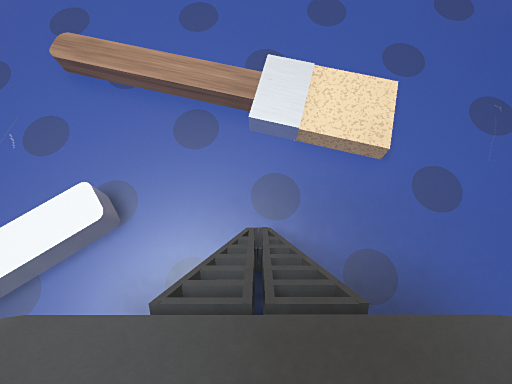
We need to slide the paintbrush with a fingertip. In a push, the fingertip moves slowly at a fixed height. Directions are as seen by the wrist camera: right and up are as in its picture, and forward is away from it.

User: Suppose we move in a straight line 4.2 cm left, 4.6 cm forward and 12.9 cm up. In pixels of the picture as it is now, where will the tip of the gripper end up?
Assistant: (188, 15)

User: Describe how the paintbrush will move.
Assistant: It slides, and turns clockwise by about 30° (seen from above).

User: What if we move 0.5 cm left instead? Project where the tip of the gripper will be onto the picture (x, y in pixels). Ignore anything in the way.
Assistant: (246, 238)
